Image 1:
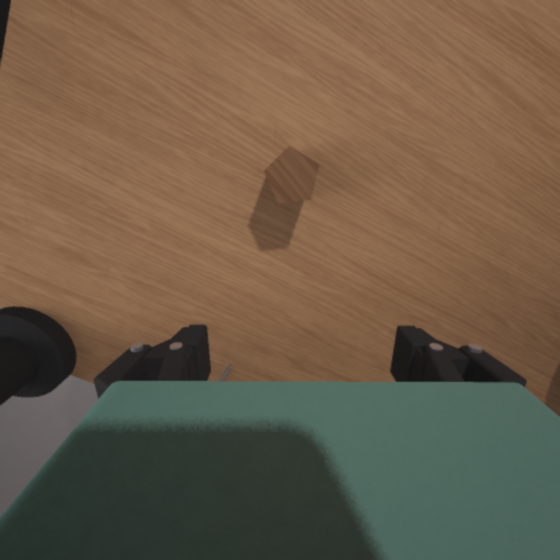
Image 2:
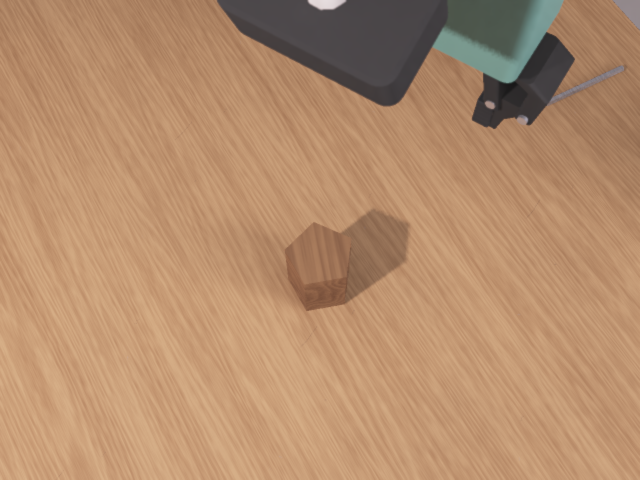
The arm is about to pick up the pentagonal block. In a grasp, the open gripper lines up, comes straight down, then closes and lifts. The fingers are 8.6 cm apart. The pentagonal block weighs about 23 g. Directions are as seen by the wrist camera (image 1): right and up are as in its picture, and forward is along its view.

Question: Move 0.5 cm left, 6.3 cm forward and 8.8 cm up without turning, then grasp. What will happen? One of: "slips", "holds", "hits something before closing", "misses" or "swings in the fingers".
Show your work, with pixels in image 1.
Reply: Open fingertips: (225, 199) and (349, 200)
Their height above the table: 3.6 cm
Way in: clear.
The fingers overlap it by 0.8 cm from their tips.
Width at the pads: 3.0 cm
Once gripped, the pads press on it about 20° from head-on.
Weight: about 23 g
Center of mass: (291, 177), 1.1 cm horizontally from the middle of where it's gripped
The pads can hold that.
Answer: holds

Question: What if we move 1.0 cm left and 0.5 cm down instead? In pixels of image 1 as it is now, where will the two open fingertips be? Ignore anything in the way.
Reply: (187, 358) and (370, 359)

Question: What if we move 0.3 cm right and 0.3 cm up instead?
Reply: (215, 342) and (398, 343)
